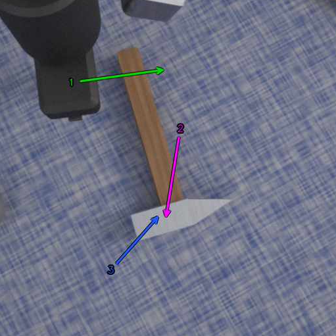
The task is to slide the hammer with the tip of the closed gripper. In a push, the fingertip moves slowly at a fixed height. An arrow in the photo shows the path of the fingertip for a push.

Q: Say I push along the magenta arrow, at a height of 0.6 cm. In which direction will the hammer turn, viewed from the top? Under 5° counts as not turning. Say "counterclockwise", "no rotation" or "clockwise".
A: counterclockwise
